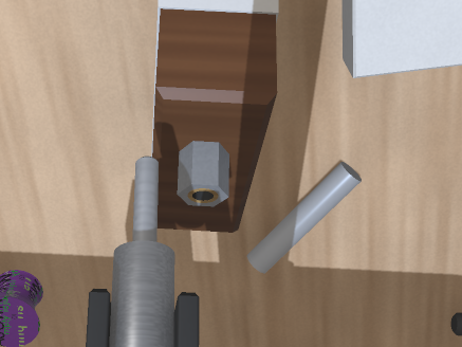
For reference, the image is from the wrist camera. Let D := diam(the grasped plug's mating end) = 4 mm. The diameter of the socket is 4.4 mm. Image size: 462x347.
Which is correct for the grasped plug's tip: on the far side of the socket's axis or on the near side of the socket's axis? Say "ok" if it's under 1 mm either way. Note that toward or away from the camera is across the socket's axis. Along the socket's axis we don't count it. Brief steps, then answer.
Tip at x=147, y=160, socket at x=202, y=195
Gap along the axis ≈ 7.0 mm
Pushed straight in, it lands at x=149, y=126
Its miss has a component of 67.0 px to the near side
Scale that way ≈ 2.67 px/mm
Offset = 67.0 / 2.67 = 25.1 mm
Answer: near side

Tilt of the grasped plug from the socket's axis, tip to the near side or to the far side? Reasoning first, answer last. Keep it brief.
If it were straight, the grasped plug would be seen about 59° from end-on
It's seen about 57° from end-on
Its tail end leans 59 - 57 = 2° to the near side, so its tip points to the far side
Answer: far side

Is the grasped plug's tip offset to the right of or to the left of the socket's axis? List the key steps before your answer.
Tip at x=147, y=160, socket at x=202, y=195
Gap along the axis ≈ 7.0 mm
Pushed straight in, it lands at x=149, y=126
Its miss has a component of 56.2 px left
Scale that way ≈ 5.26 px/mm
Offset = 56.2 / 5.26 = 10.7 mm
Answer: left

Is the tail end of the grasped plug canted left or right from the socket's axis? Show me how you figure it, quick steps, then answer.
Tip at x=147, y=160
30 mm back along its center line: x=142, y=324
If it were straight, that would be at x=136, y=326
The difference has a component of 5.7 px right
At about 6.43 px/mm, that's 5.7 / 6.43 = 0.9 mm
Its tail end leans asin(0.9 / 30) = 2° that way, so its tip points left
Answer: right
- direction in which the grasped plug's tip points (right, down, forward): [0.03, -0.88, 0.46]
